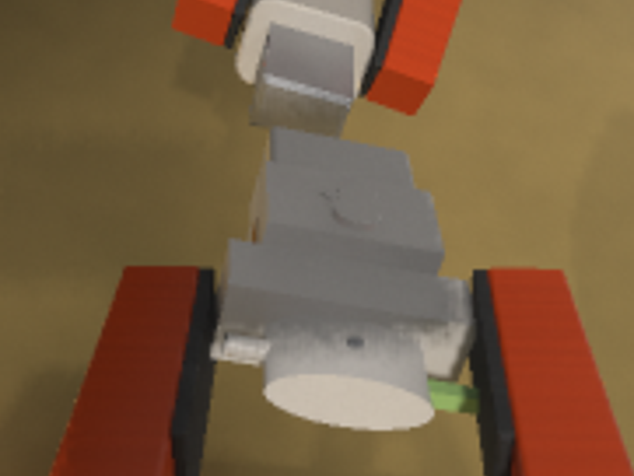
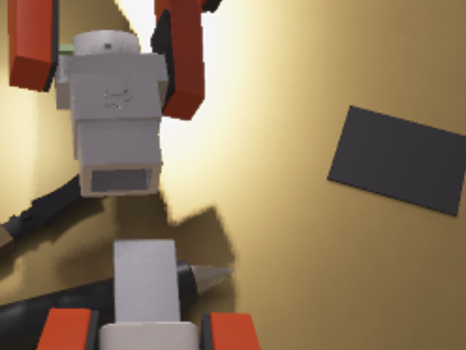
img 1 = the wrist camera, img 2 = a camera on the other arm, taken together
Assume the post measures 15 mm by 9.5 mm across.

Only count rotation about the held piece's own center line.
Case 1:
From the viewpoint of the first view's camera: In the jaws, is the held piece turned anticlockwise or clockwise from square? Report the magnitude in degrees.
Clockwise, 14.2°
